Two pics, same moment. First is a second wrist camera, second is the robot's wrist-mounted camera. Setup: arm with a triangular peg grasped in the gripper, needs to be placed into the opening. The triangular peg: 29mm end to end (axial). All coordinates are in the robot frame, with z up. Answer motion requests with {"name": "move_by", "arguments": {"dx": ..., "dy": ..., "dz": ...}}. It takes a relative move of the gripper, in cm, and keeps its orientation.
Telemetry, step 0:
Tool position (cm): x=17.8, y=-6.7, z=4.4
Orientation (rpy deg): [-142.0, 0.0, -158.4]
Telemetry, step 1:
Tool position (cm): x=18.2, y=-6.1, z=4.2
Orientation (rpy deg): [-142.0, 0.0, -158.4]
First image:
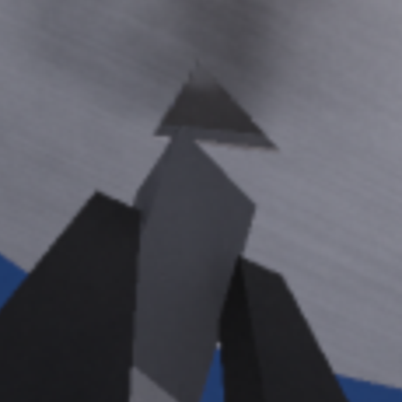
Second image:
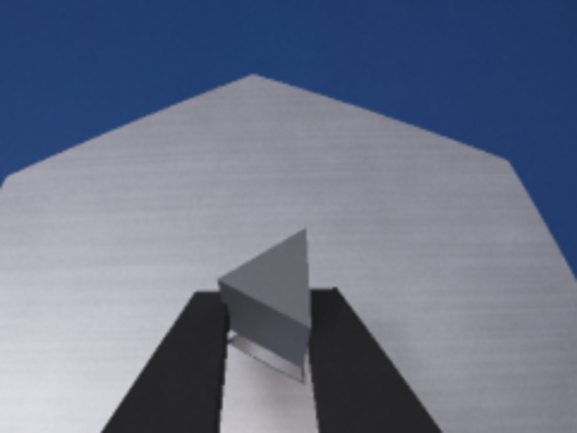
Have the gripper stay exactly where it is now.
{"name": "move_by", "arguments": {"dx": 0.0, "dy": 0.0, "dz": 0.0}}
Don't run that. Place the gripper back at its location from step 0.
{"name": "move_by", "arguments": {"dx": -0.4, "dy": -0.6, "dz": 0.2}}
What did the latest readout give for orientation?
[-142.0, 0.0, -158.4]
